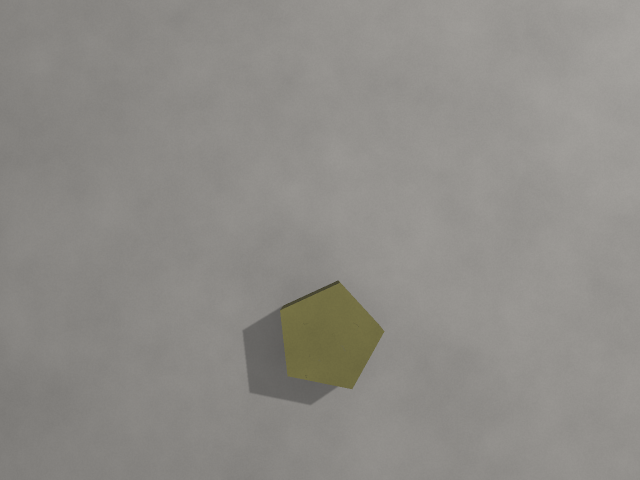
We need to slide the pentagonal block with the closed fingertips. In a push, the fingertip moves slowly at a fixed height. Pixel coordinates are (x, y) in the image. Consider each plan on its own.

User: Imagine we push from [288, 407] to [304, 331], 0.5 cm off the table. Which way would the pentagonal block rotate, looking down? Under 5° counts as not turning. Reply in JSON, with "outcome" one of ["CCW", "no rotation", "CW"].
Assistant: {"outcome": "CW"}

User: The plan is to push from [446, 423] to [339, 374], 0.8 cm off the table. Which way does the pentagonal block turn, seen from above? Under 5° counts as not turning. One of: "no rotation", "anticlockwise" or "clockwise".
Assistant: clockwise

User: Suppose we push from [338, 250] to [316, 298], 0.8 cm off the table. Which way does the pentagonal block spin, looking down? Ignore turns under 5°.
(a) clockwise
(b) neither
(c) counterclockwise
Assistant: c
